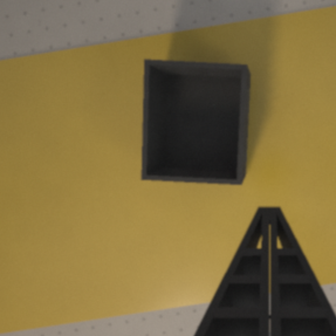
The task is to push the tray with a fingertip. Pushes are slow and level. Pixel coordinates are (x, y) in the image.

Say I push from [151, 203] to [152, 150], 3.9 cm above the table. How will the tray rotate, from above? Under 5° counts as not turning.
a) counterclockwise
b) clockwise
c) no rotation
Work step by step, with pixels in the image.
In the image, it goes mostly up.
The center of mass is at [201, 123]. Projected to the push's height, it's at [195, 123].
The push's line passes left of the center of mass.
Pushing up, left of the center of mass, turns it clockwise.
Answer: b
